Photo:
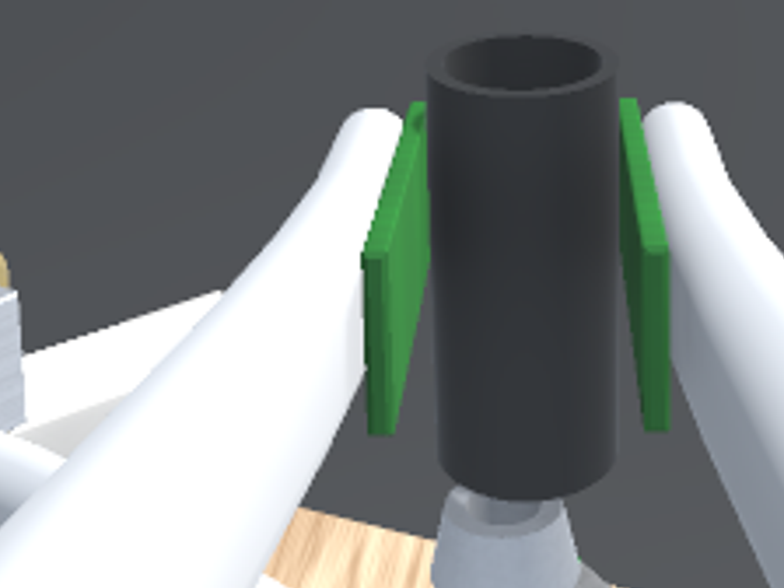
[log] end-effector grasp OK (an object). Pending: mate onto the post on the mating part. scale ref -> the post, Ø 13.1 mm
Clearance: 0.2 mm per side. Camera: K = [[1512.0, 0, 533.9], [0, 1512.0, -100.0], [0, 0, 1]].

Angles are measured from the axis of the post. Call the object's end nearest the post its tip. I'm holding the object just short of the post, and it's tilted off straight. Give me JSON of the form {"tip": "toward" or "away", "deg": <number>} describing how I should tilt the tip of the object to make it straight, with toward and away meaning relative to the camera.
{"tip": "toward", "deg": 4}
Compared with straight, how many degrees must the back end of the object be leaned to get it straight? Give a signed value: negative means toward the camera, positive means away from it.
+4°
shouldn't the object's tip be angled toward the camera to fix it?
yes
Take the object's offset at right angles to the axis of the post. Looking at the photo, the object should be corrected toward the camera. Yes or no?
Yes
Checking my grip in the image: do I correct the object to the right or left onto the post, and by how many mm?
Left, 2.2 mm
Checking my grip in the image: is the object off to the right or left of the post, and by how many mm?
Right, 2.2 mm
